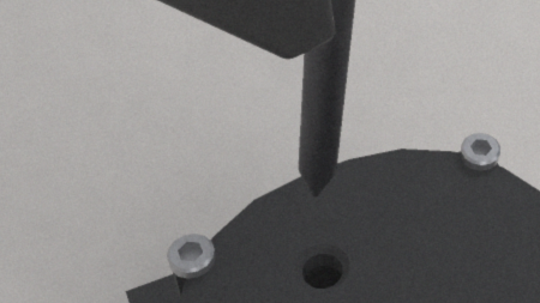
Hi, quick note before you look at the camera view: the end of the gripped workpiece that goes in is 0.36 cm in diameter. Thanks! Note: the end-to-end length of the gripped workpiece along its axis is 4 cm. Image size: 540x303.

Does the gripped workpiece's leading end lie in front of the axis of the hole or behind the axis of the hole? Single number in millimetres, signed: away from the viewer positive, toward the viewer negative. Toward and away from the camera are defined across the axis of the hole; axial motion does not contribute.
0.4
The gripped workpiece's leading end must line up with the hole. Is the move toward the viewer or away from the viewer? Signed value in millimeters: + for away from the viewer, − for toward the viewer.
-0.4
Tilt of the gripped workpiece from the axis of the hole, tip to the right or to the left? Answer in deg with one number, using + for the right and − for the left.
-4
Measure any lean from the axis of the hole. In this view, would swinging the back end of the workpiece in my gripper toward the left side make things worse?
No
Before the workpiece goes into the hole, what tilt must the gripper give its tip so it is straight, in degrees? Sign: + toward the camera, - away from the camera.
+5°
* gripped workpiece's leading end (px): [315, 194]
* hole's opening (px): [322, 267]
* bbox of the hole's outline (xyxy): [301, 250, 342, 285]
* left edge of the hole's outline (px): [301, 269]
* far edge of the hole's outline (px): [321, 250]
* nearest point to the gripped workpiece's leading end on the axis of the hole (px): [319, 197]
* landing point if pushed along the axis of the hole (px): [319, 264]
